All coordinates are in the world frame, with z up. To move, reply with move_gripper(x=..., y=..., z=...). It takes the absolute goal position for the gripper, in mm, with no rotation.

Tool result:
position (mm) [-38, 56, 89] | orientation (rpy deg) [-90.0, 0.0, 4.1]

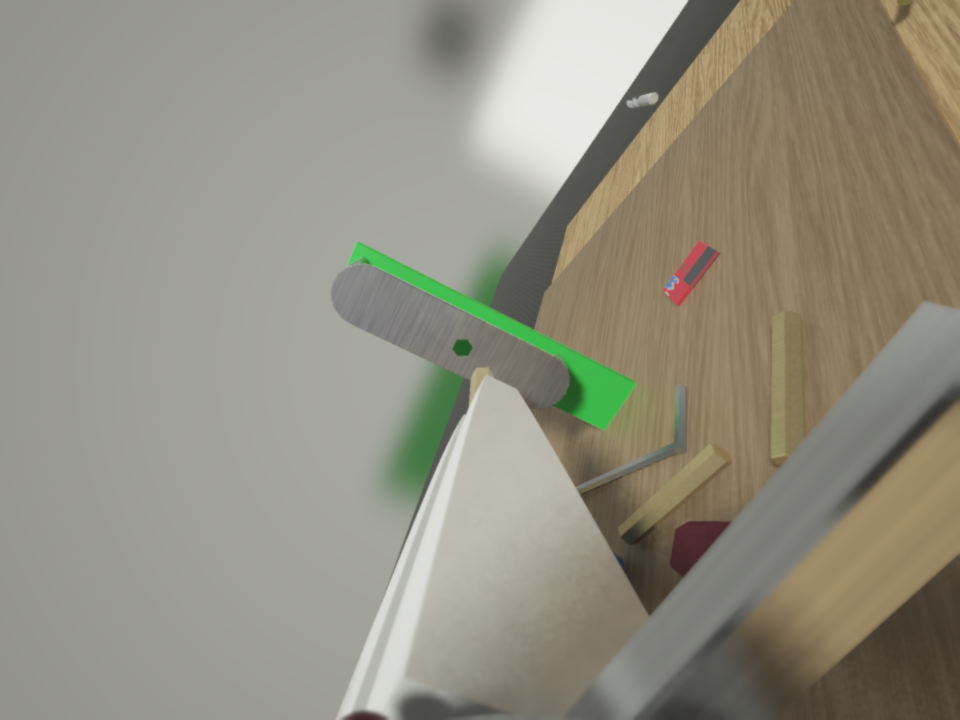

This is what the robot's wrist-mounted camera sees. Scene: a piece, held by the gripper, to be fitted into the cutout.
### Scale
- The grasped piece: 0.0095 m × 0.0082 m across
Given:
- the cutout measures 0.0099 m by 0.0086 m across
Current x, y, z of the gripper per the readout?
[-38, 56, 89]
